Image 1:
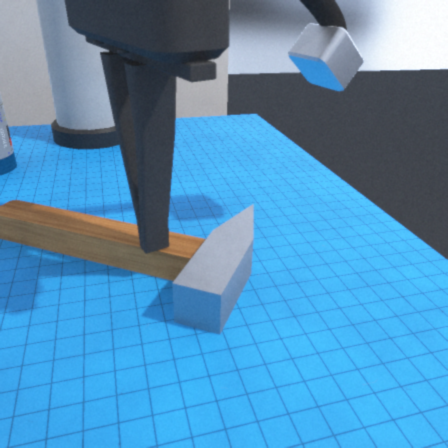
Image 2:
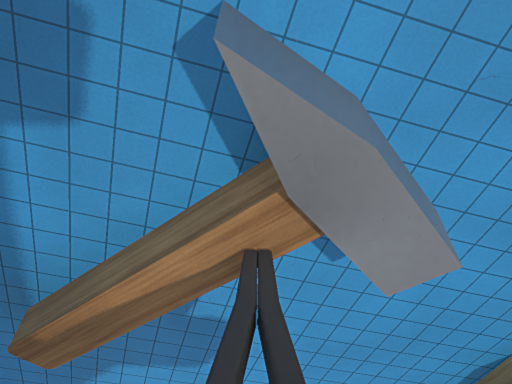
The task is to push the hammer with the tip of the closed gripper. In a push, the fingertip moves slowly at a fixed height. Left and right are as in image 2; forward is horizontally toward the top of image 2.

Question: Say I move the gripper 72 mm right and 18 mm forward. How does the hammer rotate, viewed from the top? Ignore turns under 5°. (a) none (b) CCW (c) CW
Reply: b

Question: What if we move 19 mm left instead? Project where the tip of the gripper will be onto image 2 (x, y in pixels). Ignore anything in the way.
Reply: (201, 264)
